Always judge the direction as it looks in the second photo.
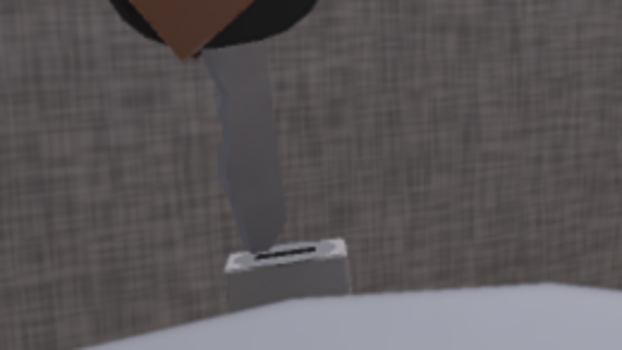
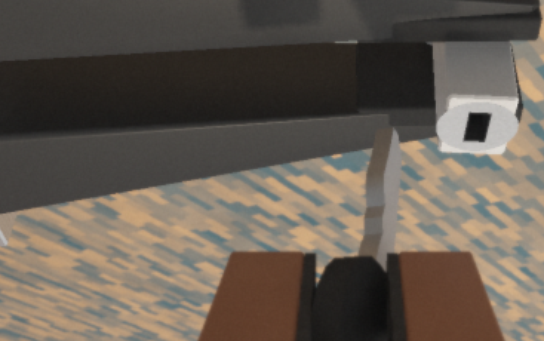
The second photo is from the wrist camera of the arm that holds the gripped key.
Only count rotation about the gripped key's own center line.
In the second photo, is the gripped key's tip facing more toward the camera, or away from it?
Away
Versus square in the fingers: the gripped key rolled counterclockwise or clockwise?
Counterclockwise
